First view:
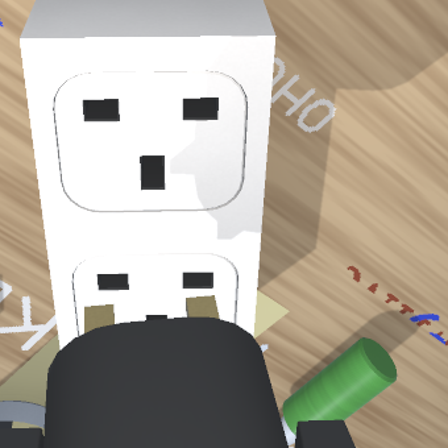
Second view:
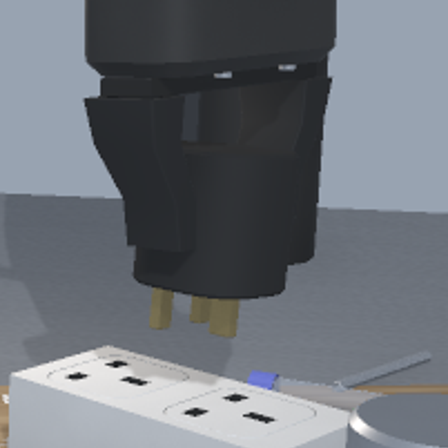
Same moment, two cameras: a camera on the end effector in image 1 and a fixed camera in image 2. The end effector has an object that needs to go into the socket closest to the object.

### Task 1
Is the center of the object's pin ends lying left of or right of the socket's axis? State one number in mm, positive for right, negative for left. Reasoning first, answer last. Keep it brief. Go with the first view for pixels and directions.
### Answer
Tip at [151, 336], socket at [156, 307]
Gap along the axis ≈ 24.4 mm
Pushed straight in, it lands at [152, 263]
Its miss has a component of 4.6 px left
Scale that way ≈ 3.84 px/mm
Offset = 4.6 / 3.84 = 1.2 mm
Answer: -1.2
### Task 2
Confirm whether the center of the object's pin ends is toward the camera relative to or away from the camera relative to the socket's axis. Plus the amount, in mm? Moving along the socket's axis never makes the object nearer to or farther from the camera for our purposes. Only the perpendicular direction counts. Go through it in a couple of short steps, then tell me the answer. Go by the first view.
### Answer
The first view: tip at [151, 336], socket at [156, 307]
The second view: tip at [203, 330], socket at [239, 411]
Let g be the gap along the axis, d the offset away from the first view's camera, and s the offset to the right in the first view
s ≈ -1.2 mm
In the first view it looks 6.3 mm out along the axis: 0.71 g + 0.7 d = 6.3
In the second view it looks 25.7 mm out along the axis: 0.95 g - 0.19 d + 0.26 s = 25.7
Solving: g = 24.3 mm, d = -15.6 mm
Answer: toward, 15.6 mm
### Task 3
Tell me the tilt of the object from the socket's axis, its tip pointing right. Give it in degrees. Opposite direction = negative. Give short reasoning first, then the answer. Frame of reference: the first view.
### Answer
Tip at [151, 336]
20 mm back along its center line: [159, 412]
If it were straight, that would be at [150, 413]
The difference has a component of 9.0 px right
At about 4.97 px/mm, that's 9.0 / 4.97 = 1.8 mm
Its back end leans asin(1.8 / 20) = 5° that way, so its tip points left
Answer: -5
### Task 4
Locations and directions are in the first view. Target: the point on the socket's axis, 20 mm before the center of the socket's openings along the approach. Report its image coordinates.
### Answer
[156, 368]
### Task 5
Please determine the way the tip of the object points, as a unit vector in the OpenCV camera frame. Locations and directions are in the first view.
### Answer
[-0.12, -0.51, 0.85]
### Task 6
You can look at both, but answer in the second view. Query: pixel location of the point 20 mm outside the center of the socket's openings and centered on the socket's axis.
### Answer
[243, 353]
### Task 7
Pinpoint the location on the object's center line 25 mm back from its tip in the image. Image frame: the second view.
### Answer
[211, 256]
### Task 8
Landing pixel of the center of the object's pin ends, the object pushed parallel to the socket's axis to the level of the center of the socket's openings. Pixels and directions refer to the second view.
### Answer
[199, 400]
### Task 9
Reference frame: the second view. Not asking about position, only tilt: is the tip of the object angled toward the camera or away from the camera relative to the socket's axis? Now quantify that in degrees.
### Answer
toward, 5°
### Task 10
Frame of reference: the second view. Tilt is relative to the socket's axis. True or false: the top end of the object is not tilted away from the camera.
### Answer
False
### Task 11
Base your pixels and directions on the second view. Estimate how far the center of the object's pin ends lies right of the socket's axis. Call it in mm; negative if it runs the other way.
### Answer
-13.3
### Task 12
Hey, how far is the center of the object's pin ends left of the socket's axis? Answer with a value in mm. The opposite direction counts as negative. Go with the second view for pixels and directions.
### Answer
13.3
